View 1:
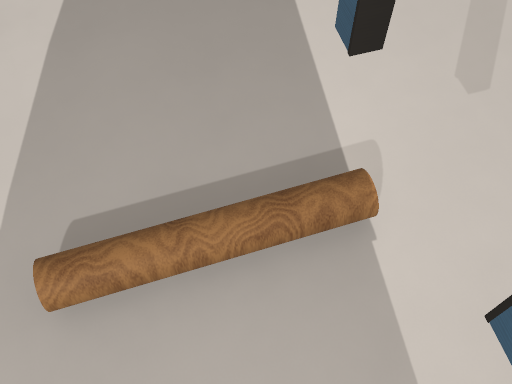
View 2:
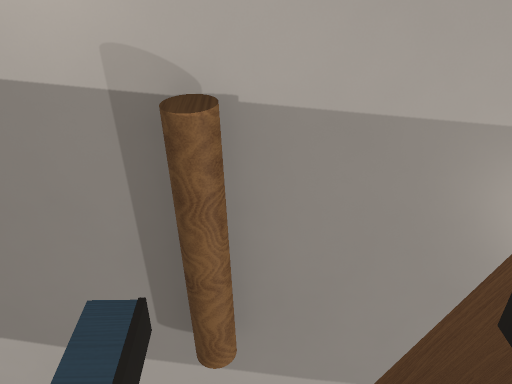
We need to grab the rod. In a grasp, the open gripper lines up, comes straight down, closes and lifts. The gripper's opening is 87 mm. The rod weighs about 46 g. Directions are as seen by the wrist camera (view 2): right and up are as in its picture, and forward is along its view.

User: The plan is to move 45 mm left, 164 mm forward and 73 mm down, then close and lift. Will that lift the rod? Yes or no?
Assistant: No

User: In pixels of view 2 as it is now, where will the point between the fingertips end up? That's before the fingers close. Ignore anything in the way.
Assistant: [213, 351]

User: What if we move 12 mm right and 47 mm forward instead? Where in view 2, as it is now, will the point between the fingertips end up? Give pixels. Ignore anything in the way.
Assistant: [339, 273]

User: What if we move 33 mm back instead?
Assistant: [362, 368]

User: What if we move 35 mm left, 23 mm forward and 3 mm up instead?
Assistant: [199, 279]

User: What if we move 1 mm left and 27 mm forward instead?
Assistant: [308, 285]
